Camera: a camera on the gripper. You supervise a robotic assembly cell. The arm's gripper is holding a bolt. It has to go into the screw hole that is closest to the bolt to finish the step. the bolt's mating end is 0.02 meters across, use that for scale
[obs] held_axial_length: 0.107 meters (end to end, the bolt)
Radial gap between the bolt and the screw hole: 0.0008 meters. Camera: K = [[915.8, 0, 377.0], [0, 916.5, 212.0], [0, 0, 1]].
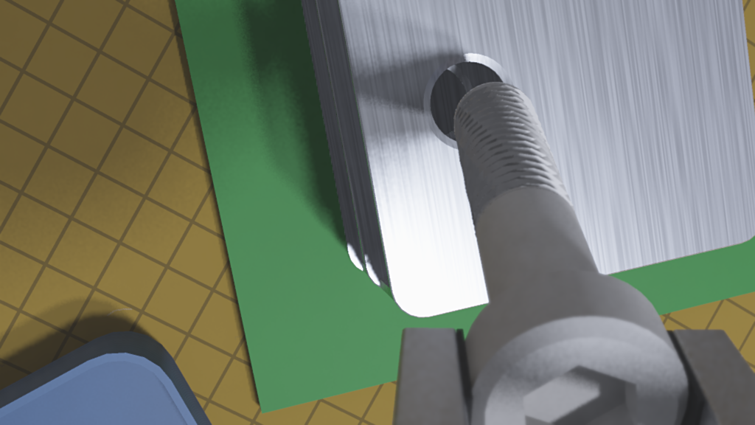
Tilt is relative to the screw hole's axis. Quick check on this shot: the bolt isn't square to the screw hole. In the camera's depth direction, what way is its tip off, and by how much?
Away from the camera, 11°
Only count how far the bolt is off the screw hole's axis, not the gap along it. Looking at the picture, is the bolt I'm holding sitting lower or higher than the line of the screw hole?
lower
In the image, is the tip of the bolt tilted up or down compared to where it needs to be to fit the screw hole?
up
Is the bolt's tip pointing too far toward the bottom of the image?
No
